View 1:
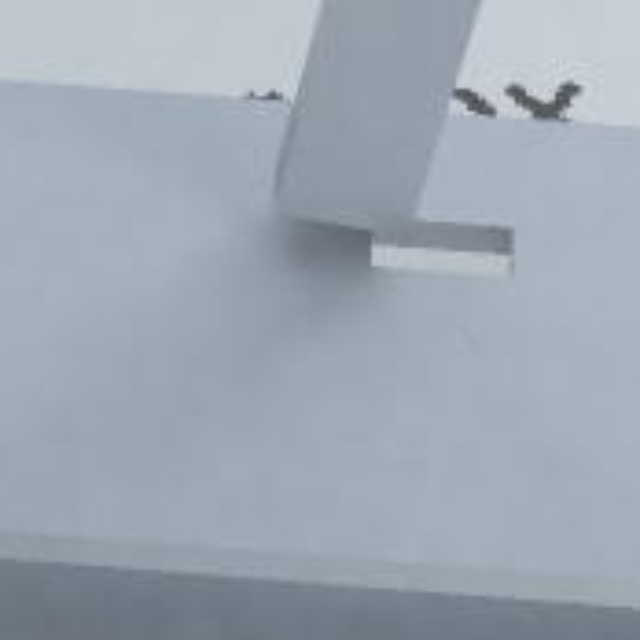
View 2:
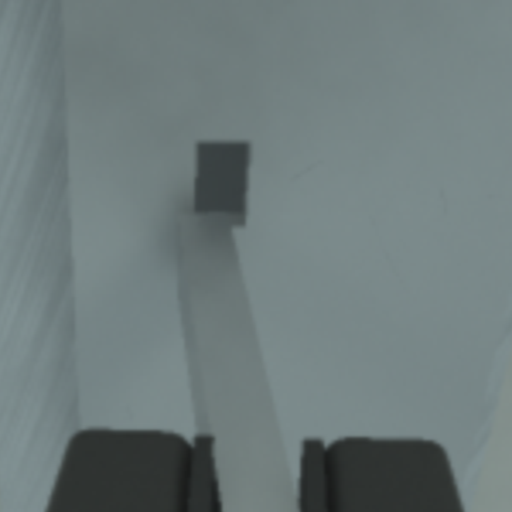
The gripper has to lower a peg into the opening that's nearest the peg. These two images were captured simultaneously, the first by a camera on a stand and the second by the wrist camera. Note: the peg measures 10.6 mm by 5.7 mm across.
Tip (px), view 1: [341, 201]
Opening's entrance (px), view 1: [442, 246]
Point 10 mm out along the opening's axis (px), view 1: [453, 142]
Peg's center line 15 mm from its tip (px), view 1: [387, 47]
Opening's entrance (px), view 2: [221, 185]
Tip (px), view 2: [202, 256]
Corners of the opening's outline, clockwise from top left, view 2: [196, 141], [251, 141], [245, 226], [193, 227]
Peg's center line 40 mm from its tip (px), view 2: [238, 452]
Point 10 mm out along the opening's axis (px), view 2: [229, 235]
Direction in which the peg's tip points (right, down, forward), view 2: [-0.10, -0.53, 0.84]
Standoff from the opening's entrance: 2.0 mm
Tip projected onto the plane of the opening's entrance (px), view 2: [201, 246]
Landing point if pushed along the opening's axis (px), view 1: [339, 222]

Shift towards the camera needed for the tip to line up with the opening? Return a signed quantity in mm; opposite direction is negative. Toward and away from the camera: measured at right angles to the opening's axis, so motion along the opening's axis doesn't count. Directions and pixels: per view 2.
7.6

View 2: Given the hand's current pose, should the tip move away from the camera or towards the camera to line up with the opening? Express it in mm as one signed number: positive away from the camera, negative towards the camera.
-7.6

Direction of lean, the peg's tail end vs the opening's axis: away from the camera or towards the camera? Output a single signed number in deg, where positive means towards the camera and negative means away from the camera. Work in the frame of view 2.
9

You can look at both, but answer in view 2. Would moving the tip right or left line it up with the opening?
Right

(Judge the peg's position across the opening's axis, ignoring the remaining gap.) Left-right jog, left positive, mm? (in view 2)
-3.3 mm

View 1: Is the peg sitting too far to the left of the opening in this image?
Yes

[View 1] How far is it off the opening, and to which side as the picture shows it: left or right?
8.1 mm to the left
